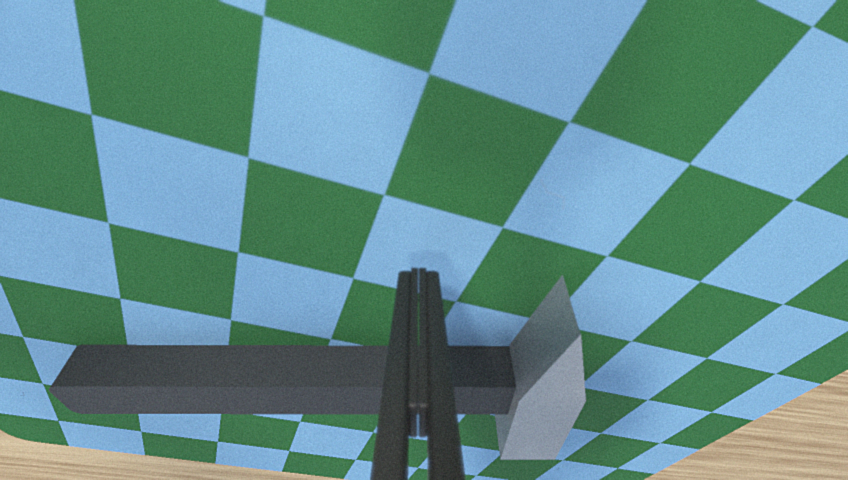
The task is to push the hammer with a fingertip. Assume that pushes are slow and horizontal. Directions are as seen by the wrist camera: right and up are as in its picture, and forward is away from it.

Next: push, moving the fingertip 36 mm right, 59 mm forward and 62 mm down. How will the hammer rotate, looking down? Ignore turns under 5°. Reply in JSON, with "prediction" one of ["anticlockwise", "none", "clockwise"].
{"prediction": "anticlockwise"}
